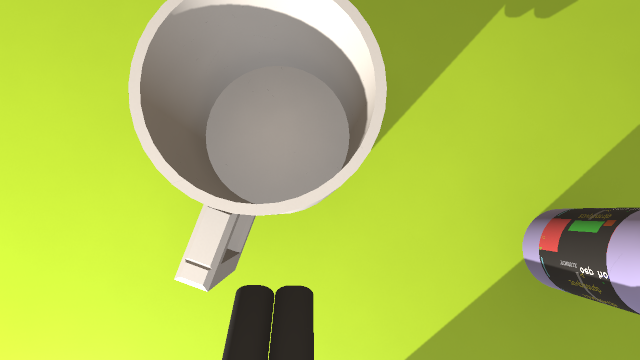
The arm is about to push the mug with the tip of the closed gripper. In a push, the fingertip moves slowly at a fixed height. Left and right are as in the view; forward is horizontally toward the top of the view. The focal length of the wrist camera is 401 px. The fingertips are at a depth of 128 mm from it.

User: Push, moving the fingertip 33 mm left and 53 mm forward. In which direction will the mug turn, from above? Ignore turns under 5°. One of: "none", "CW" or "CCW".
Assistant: CW
